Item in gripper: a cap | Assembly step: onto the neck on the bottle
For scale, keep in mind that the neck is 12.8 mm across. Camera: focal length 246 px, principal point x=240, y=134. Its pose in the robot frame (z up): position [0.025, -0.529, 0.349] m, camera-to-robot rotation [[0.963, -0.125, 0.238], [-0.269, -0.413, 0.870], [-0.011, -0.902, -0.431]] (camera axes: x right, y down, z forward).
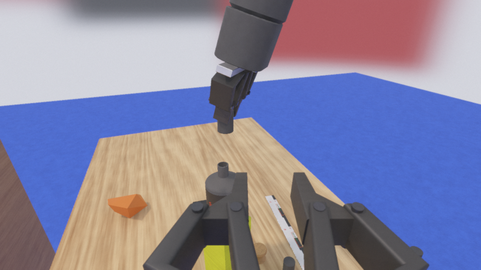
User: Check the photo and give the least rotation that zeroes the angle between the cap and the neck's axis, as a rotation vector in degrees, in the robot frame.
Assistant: [1, -2, 0]

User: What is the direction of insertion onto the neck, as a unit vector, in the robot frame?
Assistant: [0.00, 0.00, -1.00]

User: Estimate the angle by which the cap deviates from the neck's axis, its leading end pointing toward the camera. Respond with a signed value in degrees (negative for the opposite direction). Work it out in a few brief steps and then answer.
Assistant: If it were straight, the cap would be seen about 65° from end-on
It's seen about 67° from end-on
Its tail end leans 67 - 65 = 2° away from the camera, so its leading end points toward the camera
=> 2

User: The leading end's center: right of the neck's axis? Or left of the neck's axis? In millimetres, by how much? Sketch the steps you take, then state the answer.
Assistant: Leading end at x=225, y=130, neck at x=222, y=164
Gap along the axis ≈ 41.6 mm
Pushed straight on, it lands at x=226, y=163
Its miss has a component of 4.0 px right
Scale that way ≈ 0.87 px/mm
Offset = 4.0 / 0.87 = 4.6 mm
=> right, 4.6 mm

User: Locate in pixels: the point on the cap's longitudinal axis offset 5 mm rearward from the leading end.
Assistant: x=225, y=126

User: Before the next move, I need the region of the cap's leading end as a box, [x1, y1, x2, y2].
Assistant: [217, 127, 233, 134]

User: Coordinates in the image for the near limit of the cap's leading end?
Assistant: x=225, y=134

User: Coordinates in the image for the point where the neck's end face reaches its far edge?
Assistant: x=222, y=161

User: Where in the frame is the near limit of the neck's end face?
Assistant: x=222, y=167

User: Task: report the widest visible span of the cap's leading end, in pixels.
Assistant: 16 px

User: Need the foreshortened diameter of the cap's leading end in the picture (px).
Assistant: 6 px

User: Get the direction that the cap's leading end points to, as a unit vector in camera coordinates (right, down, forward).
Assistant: [-0.02, 0.91, 0.41]
